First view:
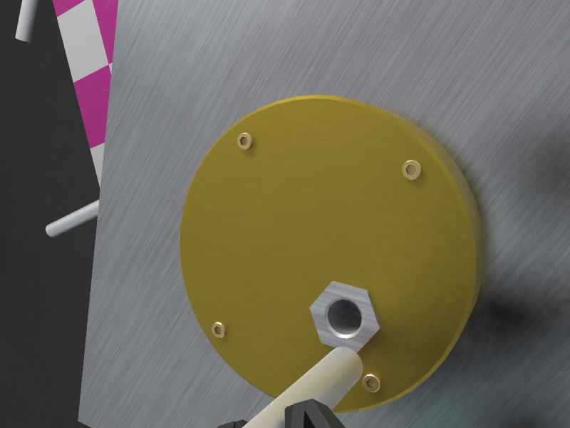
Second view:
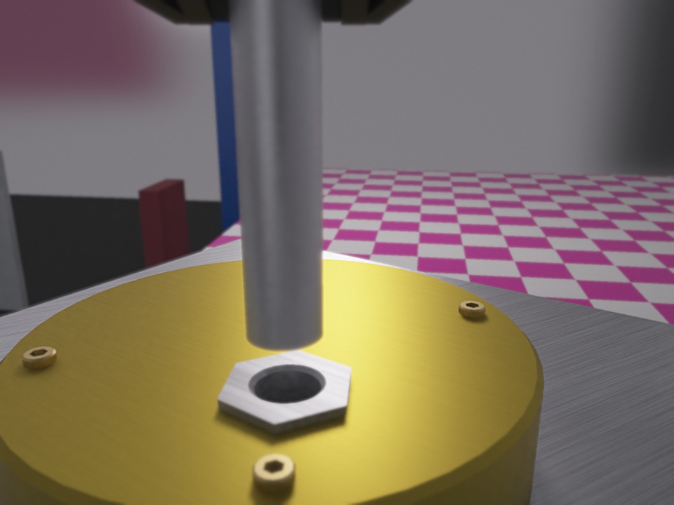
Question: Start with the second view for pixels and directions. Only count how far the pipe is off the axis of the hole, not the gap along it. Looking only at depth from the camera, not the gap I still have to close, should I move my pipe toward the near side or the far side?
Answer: Toward the far side.
